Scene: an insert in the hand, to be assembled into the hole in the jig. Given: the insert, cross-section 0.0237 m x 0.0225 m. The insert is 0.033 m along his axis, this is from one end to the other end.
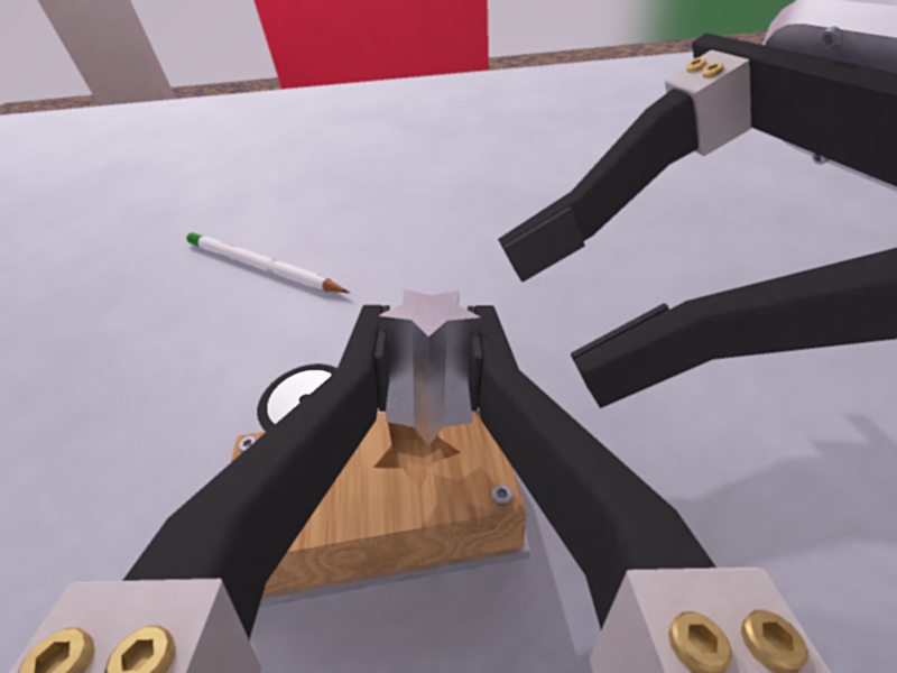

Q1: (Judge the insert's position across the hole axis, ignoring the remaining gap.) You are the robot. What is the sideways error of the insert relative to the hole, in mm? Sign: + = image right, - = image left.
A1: +6.2 mm

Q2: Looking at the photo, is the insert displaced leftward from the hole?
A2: No

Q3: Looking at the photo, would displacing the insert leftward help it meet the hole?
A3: Yes

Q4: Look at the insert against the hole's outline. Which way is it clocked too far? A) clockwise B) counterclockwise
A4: A

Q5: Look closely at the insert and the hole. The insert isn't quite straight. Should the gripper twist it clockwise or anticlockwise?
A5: anticlockwise

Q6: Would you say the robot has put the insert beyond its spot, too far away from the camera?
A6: No

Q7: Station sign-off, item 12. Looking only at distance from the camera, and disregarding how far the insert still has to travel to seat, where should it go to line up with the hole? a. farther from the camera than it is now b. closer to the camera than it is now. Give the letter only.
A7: a

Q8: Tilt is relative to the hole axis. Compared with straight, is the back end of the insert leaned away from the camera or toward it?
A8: Away from the camera

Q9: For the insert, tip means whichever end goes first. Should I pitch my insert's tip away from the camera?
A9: Yes.

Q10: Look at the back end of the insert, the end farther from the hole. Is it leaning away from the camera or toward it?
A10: Away

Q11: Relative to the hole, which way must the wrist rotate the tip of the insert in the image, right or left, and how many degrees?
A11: Right, 9 degrees

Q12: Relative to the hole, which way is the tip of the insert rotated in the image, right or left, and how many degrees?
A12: Left, 9 degrees
